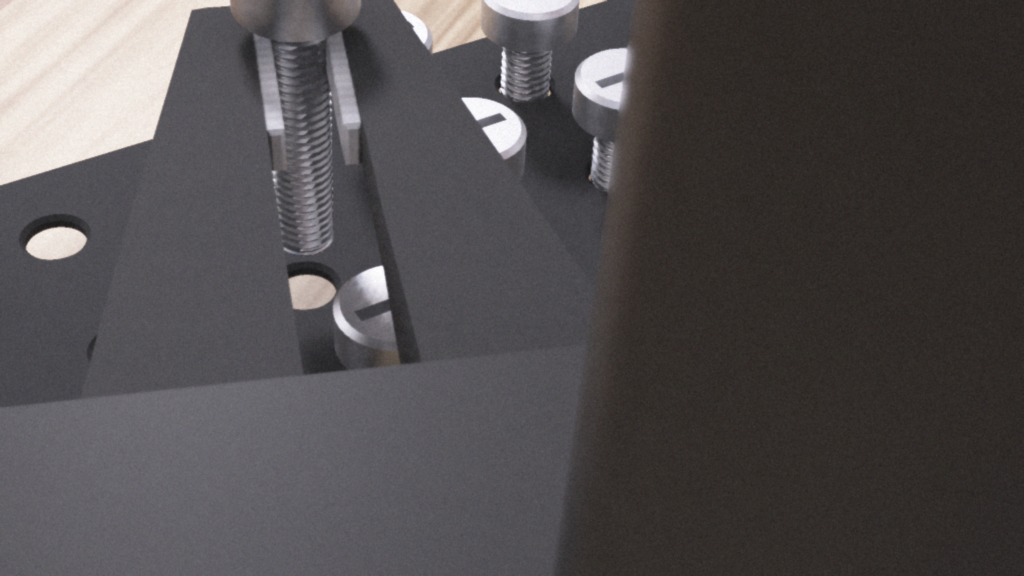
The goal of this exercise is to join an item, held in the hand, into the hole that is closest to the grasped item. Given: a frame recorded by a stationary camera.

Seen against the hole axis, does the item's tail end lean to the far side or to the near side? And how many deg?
3° to the near side
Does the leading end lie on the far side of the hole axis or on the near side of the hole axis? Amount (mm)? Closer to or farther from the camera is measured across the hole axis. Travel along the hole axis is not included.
1.7 mm to the near side
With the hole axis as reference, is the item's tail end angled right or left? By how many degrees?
1° right
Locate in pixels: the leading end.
(304, 237)
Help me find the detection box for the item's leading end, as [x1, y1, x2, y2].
[275, 218, 333, 257]
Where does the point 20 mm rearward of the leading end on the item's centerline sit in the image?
(300, 120)
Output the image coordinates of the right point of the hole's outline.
(336, 283)
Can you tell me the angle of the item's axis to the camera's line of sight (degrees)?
47
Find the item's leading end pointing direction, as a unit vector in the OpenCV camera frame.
[-0.06, 0.71, 0.70]
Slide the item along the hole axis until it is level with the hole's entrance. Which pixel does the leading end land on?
(307, 292)
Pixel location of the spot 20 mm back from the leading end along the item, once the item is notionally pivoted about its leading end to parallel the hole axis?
(297, 115)
